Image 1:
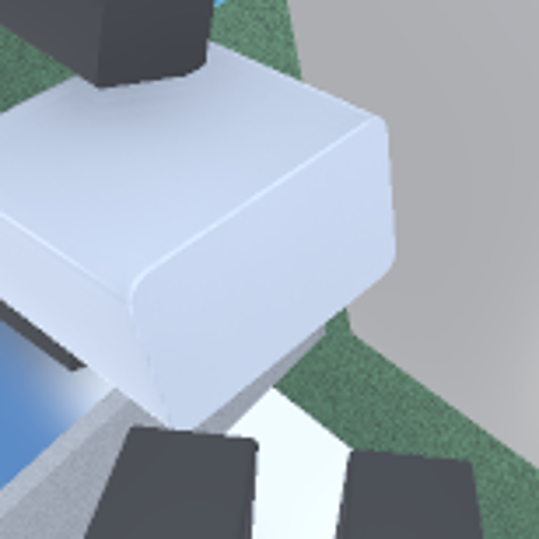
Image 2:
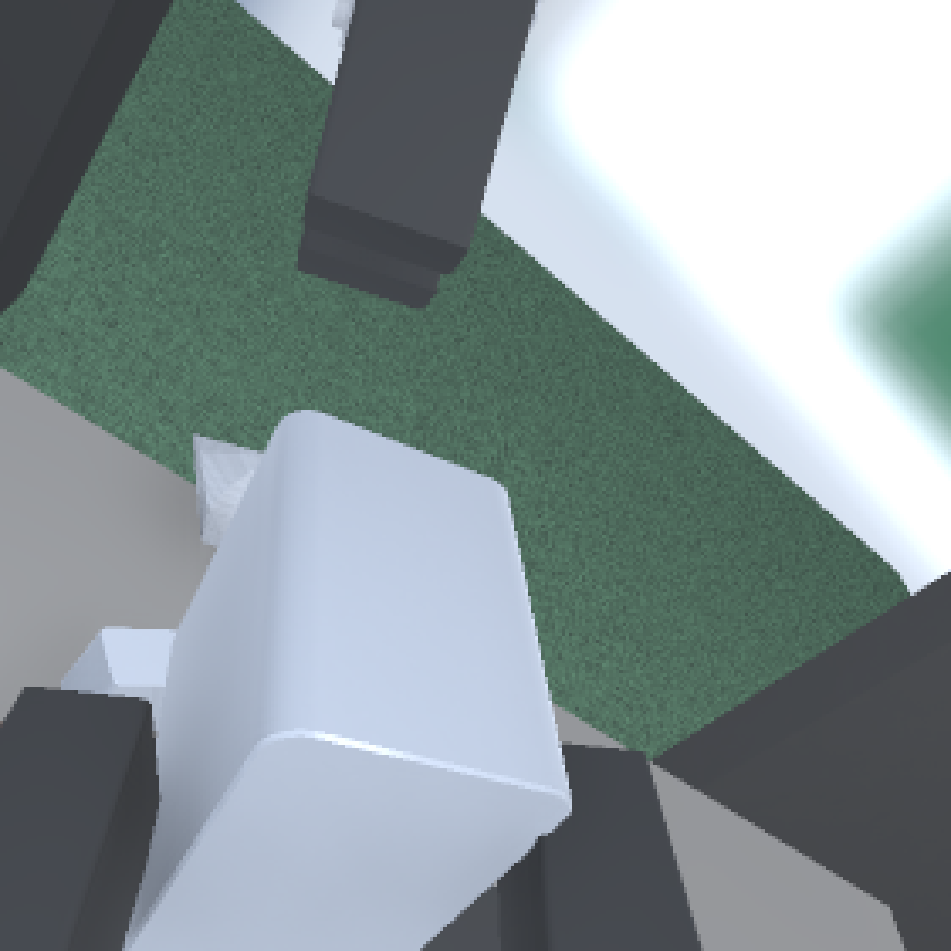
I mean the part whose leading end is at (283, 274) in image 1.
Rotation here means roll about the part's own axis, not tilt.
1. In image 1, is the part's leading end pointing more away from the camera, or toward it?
toward

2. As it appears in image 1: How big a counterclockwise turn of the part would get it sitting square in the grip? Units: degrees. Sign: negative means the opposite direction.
-20.0
